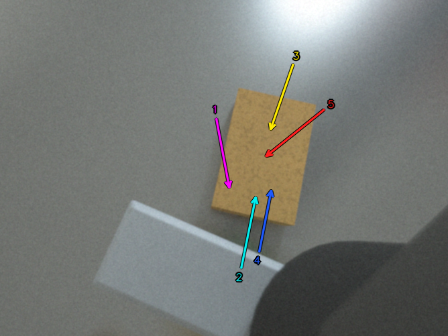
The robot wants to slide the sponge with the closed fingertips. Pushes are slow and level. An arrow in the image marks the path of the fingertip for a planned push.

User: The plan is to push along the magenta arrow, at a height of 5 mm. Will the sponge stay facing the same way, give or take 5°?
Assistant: No.
